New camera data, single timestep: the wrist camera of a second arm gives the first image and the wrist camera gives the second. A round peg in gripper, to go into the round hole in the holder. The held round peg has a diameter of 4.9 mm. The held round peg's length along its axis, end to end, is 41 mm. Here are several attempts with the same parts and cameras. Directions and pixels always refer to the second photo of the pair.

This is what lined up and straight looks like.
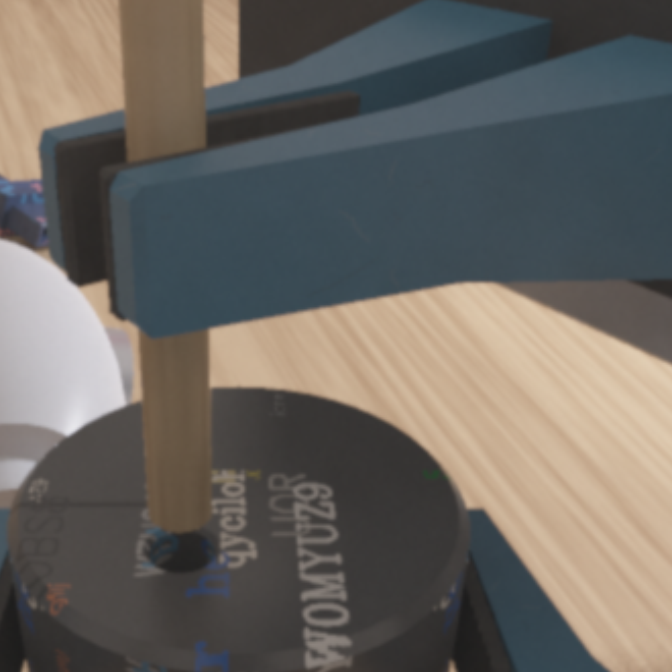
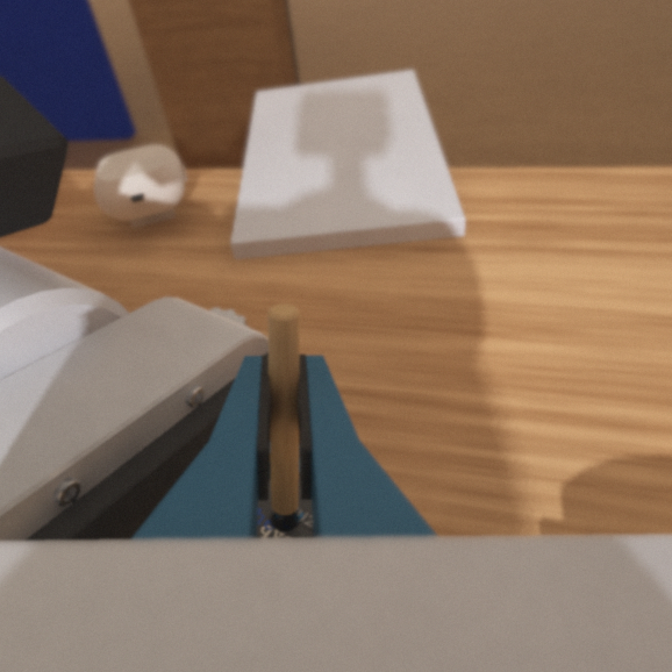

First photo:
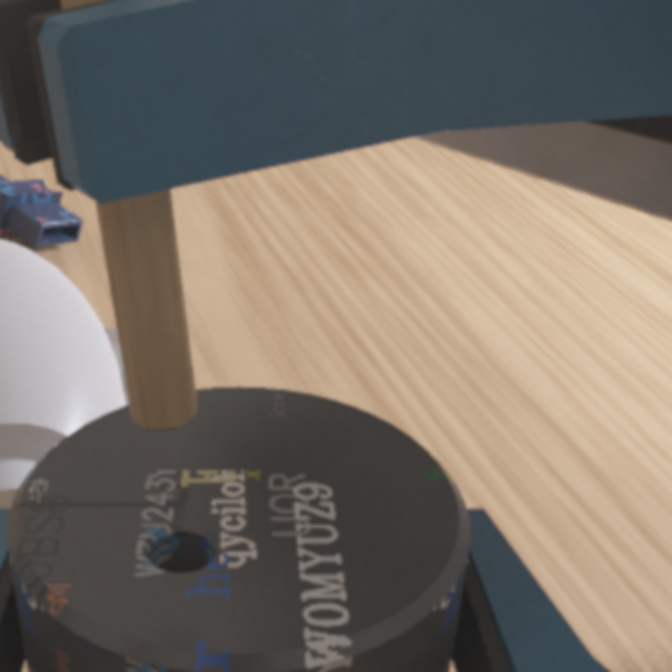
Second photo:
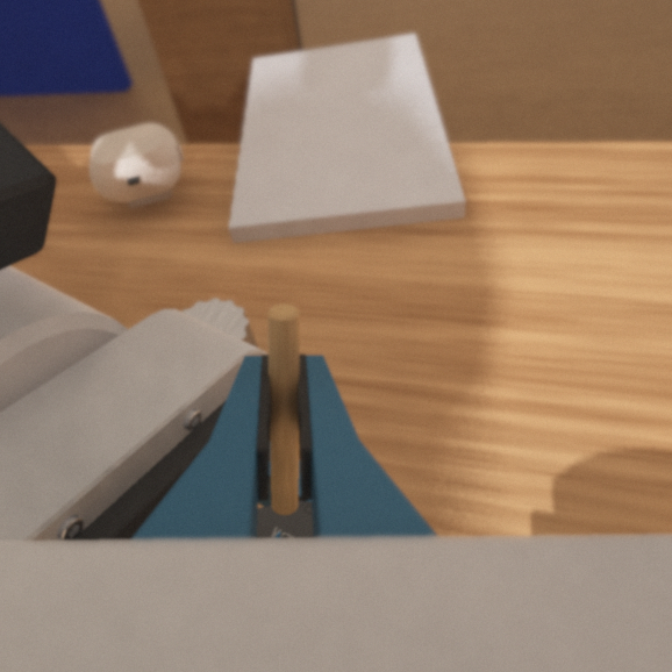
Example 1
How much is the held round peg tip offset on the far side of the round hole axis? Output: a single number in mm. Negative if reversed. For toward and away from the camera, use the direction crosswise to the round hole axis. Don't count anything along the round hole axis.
0.3
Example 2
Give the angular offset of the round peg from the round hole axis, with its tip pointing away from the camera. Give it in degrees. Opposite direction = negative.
-5
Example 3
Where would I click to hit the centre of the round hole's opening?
(280, 548)
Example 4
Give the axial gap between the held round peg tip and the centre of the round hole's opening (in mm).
11.7 mm

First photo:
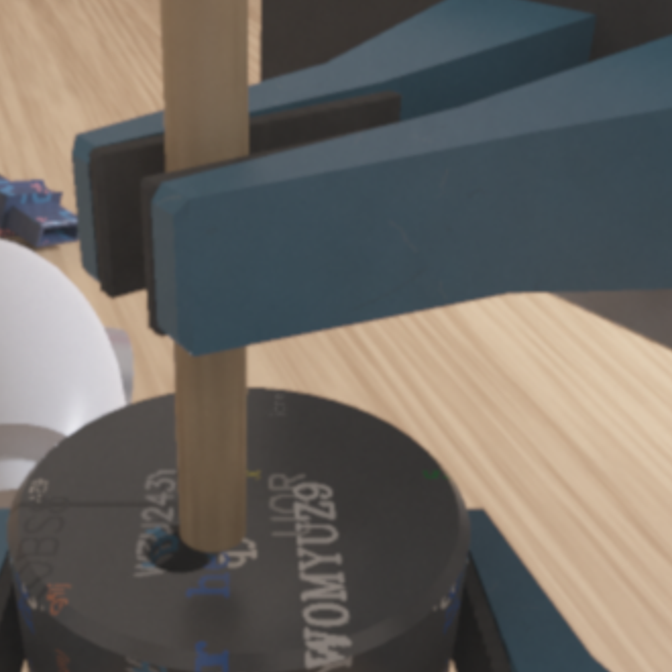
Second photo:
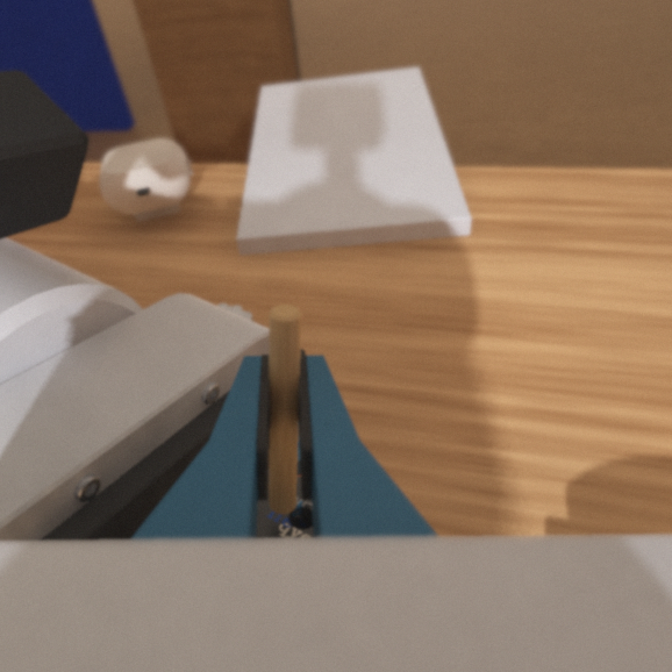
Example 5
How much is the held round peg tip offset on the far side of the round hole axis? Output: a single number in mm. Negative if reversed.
-0.7
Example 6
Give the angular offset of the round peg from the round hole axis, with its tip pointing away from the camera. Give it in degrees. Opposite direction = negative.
0
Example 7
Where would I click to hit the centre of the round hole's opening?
(302, 516)
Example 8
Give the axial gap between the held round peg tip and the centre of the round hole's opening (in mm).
3.3 mm

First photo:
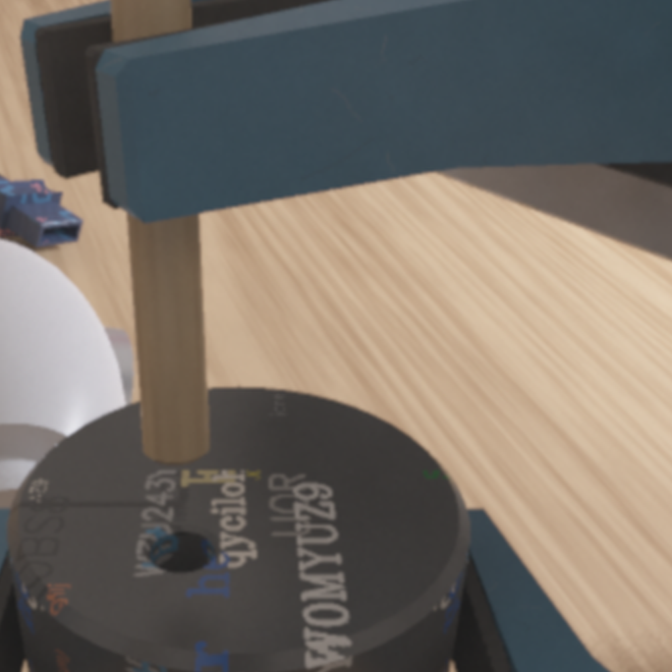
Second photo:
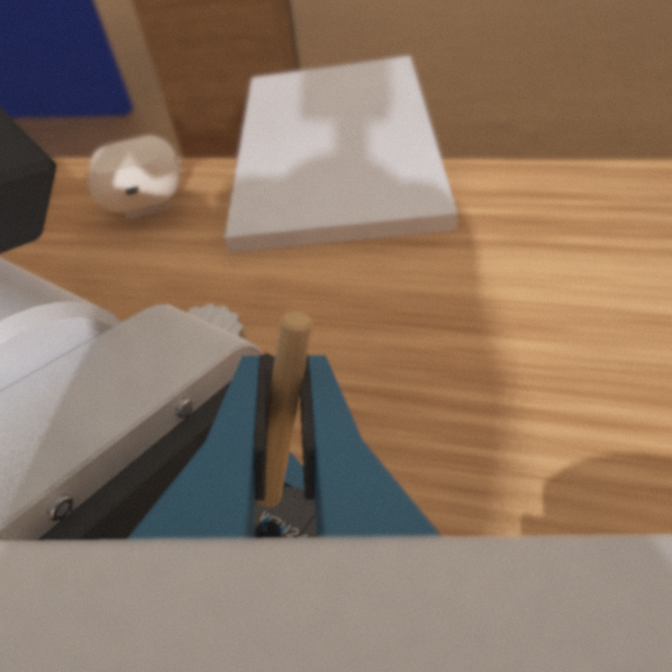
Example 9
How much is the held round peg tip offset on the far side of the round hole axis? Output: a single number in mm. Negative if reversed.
0.1
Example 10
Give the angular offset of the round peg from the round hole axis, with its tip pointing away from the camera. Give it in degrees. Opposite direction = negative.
3
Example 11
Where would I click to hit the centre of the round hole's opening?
(268, 530)
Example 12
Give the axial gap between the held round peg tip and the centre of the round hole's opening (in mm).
8.9 mm
